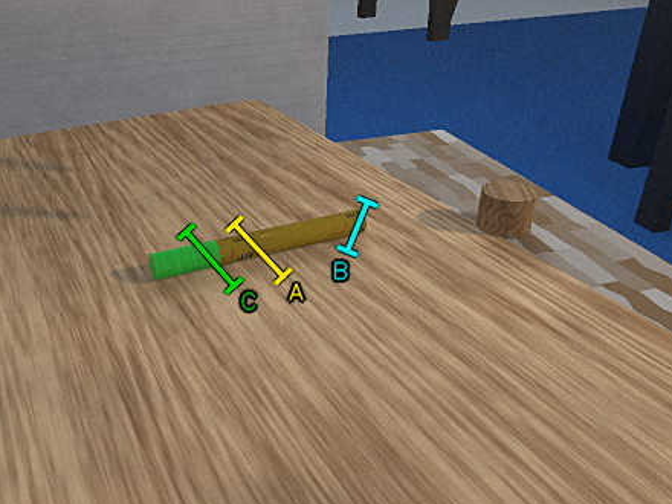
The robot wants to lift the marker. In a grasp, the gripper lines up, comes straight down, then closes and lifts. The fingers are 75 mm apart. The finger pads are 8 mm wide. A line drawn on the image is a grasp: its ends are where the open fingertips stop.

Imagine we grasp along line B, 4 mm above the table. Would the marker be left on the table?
Yes.
